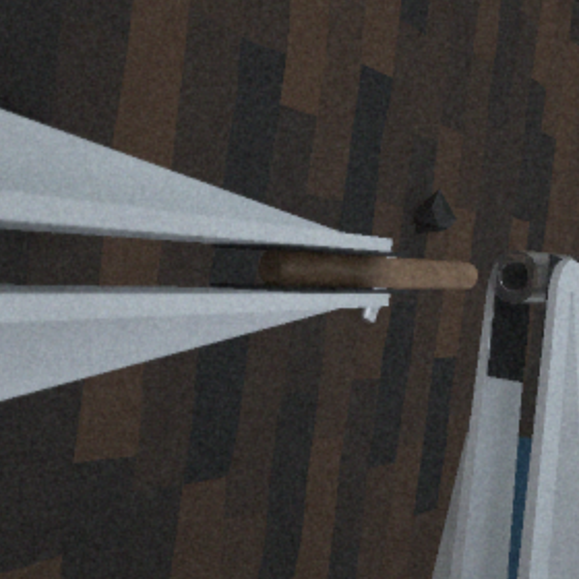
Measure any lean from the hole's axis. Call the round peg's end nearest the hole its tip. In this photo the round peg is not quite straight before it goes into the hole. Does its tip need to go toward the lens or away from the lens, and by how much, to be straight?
Toward the lens, 3°
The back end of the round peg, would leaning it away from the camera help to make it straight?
Yes
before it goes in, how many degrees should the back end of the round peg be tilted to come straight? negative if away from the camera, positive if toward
-3°
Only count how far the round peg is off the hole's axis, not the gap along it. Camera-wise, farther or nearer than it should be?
Farther
